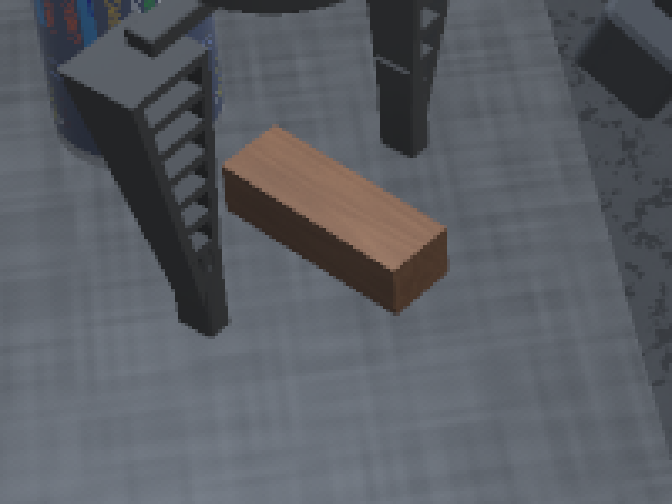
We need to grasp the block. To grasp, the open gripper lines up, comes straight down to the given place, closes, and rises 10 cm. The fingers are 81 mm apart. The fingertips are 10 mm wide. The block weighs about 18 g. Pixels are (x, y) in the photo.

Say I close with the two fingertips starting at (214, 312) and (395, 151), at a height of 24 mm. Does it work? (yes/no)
no
